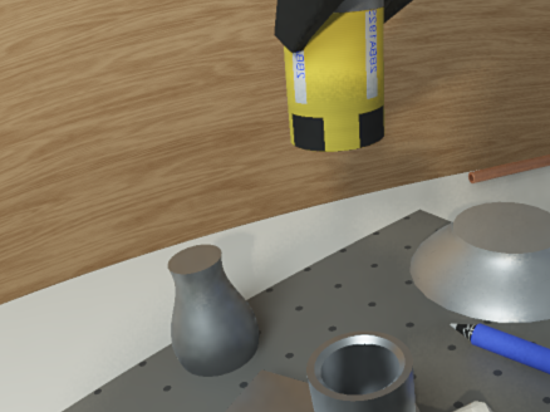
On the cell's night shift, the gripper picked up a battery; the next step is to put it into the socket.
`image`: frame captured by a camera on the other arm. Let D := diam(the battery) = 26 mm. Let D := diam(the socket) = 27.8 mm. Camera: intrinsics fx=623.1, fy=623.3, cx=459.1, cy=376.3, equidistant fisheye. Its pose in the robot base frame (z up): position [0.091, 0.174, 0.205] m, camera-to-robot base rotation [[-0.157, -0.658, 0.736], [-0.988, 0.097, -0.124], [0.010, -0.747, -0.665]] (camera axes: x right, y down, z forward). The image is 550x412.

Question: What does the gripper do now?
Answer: It's lined up and straight, so guide it straight in.
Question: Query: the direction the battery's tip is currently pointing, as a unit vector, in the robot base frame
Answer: [-0.03, 0.03, -1.00]
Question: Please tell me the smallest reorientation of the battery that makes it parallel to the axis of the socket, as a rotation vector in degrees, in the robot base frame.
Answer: [-2, -2, 0]
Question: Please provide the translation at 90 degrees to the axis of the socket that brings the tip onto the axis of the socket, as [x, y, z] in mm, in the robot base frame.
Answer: [-0.3, 0.6, 0.0]
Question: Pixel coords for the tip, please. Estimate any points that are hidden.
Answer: (337, 137)
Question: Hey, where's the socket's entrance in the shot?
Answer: (359, 363)
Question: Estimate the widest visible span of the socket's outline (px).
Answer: 79
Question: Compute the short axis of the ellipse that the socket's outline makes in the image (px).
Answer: 51
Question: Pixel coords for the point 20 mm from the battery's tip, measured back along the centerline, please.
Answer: (334, 67)
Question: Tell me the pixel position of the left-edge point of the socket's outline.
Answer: (319, 368)
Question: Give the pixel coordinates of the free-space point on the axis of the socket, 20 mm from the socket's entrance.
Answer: (353, 317)
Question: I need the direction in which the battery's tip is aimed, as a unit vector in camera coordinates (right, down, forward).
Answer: [-0.03, 0.77, 0.64]
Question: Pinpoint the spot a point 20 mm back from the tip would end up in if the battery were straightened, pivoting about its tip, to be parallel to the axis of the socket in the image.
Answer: (332, 68)
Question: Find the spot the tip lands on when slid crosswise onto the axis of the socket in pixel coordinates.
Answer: (335, 137)
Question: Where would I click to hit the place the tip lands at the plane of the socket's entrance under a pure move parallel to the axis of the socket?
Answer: (361, 363)
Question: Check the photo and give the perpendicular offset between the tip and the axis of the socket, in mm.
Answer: 0.6
